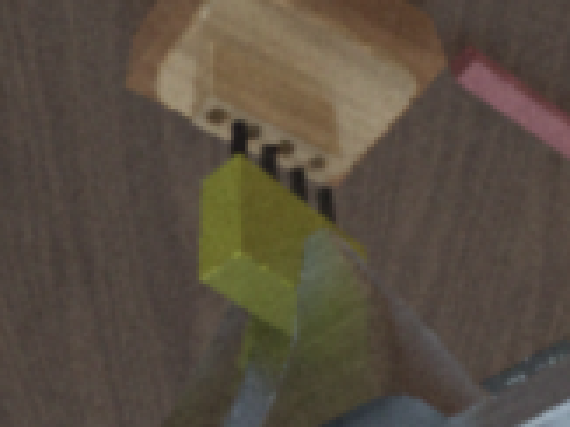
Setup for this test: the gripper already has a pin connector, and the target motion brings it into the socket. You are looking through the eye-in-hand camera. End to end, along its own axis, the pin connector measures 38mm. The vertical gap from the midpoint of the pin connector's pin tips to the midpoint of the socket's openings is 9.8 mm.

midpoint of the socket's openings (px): [268, 141]
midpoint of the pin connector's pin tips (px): [283, 160]
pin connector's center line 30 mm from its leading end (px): [291, 277]
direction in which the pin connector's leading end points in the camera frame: [-0.06, -0.56, 0.83]
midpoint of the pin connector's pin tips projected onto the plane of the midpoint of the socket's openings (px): [280, 128]
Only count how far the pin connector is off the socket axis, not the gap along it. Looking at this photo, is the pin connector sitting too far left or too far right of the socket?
It's sitting too far right.
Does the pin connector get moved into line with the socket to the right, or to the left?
left
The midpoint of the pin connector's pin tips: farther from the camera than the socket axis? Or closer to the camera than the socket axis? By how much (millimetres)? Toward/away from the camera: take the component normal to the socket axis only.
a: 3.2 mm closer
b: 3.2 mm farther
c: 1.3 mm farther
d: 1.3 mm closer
a
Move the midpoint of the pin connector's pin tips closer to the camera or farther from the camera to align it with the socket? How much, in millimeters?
farther, 3.2 mm
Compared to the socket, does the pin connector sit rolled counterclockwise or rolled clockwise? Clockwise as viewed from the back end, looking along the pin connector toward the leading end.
clockwise
